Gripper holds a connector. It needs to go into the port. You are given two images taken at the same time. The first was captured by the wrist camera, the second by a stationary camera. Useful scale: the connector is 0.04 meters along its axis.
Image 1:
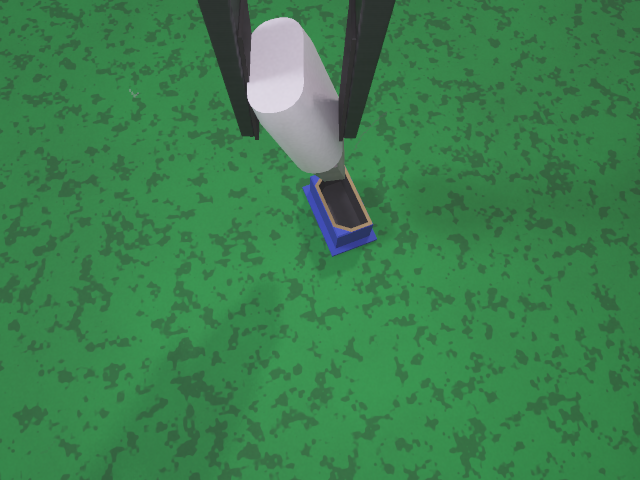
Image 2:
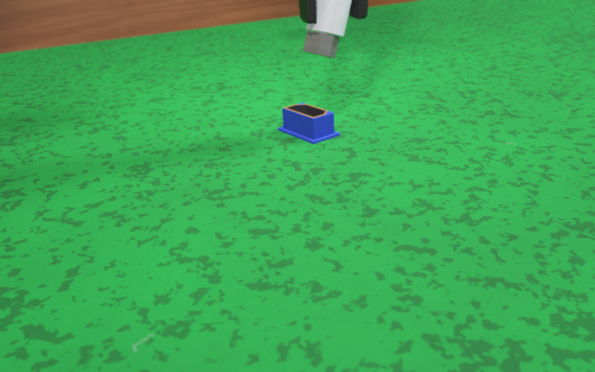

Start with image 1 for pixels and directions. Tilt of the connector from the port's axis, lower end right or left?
Right
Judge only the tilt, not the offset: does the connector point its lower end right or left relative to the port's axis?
Right
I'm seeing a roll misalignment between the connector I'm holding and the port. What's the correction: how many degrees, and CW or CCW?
22° CCW
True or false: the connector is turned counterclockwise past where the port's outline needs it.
False
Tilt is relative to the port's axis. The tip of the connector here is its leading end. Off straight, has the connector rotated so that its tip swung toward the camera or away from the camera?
Away from the camera
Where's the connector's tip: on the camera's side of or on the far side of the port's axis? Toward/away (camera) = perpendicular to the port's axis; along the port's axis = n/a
Far side
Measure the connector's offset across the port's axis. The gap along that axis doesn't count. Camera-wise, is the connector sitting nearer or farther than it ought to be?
farther
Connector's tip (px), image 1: (327, 146)
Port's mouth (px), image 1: (341, 199)
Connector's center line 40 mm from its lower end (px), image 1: (275, 64)
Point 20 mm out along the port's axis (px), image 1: (346, 169)
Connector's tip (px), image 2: (319, 55)
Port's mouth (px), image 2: (307, 110)
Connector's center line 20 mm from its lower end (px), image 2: (329, 9)
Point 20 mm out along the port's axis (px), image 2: (305, 67)
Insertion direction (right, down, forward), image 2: [0.05, 0.91, 0.42]
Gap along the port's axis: 25.9 mm
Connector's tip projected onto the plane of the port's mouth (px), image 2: (321, 110)
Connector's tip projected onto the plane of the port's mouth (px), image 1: (324, 188)
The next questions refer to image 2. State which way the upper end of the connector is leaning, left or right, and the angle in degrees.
Right, 15 degrees
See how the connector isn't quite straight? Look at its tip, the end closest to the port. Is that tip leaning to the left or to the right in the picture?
Left
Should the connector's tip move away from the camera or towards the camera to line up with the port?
Away
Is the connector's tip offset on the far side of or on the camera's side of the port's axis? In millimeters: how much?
Camera's side, 2.1 mm
